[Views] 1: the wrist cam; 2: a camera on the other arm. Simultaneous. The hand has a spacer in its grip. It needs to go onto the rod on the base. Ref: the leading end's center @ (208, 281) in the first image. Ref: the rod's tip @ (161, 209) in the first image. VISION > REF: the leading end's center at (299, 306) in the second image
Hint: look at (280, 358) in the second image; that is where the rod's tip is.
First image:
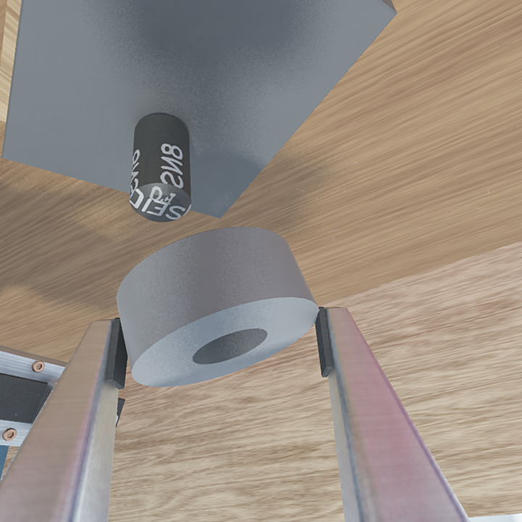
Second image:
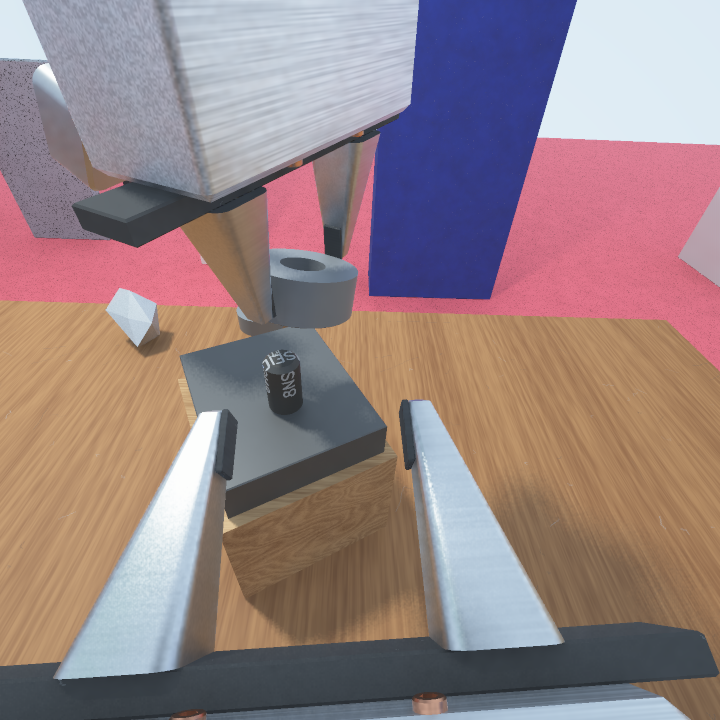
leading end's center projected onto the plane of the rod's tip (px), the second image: (302, 346)
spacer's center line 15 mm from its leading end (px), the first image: (227, 337)
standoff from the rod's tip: 20.8 mm
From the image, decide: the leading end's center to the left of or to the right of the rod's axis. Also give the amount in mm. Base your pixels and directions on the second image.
right, 9.4 mm
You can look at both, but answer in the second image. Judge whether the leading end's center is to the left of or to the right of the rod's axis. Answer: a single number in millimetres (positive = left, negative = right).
-9.4
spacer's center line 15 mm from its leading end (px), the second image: (302, 269)
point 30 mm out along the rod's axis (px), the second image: (273, 296)
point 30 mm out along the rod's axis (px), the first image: (159, 317)
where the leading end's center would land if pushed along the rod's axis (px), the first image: (205, 212)
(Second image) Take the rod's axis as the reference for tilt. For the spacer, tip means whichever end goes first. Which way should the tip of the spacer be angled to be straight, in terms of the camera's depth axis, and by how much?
Away from the camera, 11°
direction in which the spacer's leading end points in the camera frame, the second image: [-0.16, 0.87, 0.46]
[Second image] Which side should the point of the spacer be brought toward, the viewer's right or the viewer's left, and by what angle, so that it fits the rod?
The viewer's right, 9°
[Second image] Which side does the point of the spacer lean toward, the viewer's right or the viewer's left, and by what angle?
The viewer's left, 9°
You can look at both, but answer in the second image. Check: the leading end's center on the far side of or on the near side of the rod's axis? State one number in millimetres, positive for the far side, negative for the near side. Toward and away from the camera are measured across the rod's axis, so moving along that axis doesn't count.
6.5
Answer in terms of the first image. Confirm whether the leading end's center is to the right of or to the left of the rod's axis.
right
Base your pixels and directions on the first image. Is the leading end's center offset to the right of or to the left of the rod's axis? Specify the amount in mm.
right, 11.3 mm
